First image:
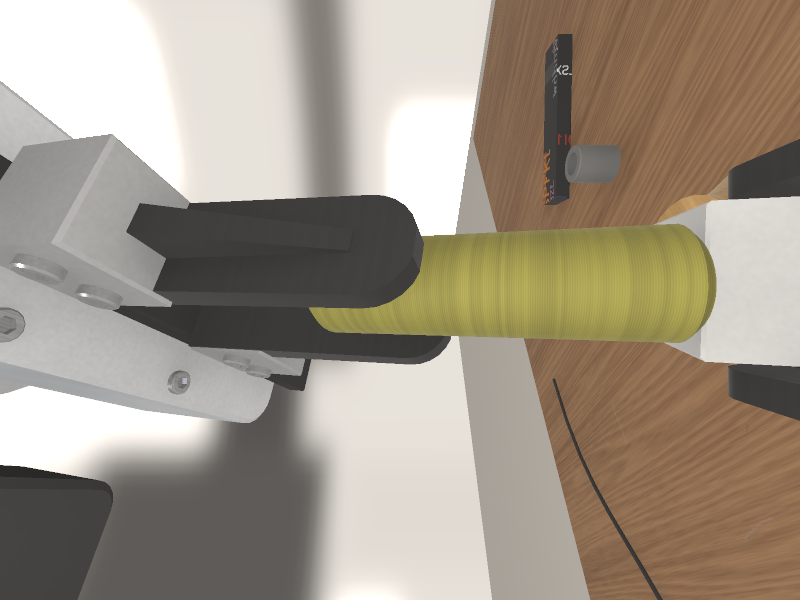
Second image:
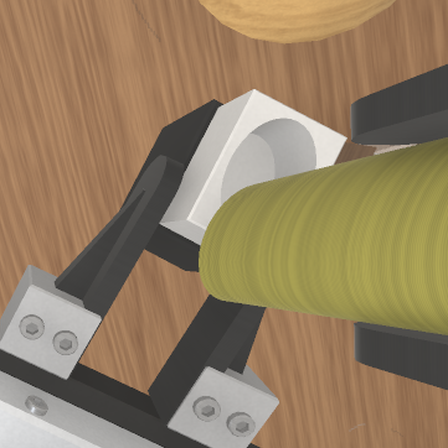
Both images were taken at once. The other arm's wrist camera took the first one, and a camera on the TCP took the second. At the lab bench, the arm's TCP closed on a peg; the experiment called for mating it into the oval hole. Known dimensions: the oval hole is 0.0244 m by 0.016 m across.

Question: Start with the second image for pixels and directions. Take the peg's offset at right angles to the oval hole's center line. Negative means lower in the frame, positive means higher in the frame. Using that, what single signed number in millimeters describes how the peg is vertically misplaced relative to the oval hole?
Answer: -11.1 mm
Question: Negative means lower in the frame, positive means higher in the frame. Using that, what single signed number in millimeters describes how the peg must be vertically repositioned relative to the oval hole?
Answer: +11.1 mm
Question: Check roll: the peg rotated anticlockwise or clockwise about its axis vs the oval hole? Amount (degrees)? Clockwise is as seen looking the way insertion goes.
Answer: 3° clockwise
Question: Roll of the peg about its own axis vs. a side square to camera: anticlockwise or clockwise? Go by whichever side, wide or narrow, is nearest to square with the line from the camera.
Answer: Clockwise
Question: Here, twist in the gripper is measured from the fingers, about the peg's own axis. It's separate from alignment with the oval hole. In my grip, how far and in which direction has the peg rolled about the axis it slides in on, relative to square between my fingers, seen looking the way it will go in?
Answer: 30° clockwise
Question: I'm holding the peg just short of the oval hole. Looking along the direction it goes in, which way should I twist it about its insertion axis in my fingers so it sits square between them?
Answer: Counterclockwise
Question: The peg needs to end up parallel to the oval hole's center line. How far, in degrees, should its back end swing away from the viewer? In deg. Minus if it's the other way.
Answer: 0
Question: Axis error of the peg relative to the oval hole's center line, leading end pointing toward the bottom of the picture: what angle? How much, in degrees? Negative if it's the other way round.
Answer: +1
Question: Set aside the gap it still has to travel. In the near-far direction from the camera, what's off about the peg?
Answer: It's too near the camera.
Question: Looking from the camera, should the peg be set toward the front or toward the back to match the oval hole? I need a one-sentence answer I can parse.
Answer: It should be set toward the back.
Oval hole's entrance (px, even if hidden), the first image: (666, 281)
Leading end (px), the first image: (680, 282)
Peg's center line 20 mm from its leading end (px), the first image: (515, 284)
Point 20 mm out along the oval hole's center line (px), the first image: (532, 280)
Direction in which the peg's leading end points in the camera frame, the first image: [0.95, 0.00, -0.31]
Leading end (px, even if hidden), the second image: (242, 242)
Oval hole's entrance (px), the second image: (268, 178)
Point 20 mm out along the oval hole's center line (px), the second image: (355, 159)
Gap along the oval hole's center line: 2.4 mm
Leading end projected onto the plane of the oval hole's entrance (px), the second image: (234, 242)
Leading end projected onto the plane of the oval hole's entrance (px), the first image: (703, 283)
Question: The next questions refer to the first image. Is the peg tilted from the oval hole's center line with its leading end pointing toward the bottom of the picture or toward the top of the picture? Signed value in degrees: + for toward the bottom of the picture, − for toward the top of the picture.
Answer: -1
